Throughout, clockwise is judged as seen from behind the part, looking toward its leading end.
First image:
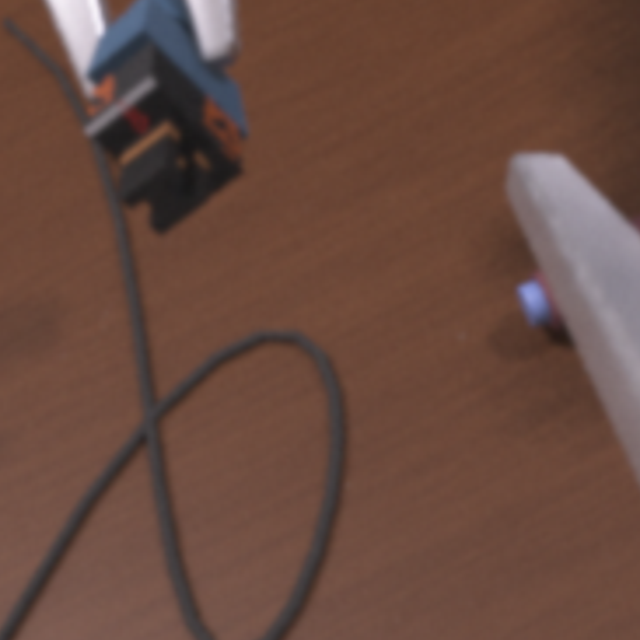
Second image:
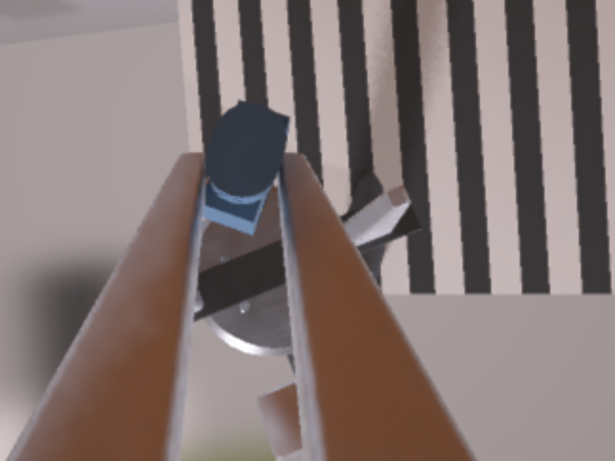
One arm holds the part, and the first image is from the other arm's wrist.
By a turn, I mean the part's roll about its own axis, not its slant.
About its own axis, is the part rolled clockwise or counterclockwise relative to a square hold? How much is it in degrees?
clockwise, 20°
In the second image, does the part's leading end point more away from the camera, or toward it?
away
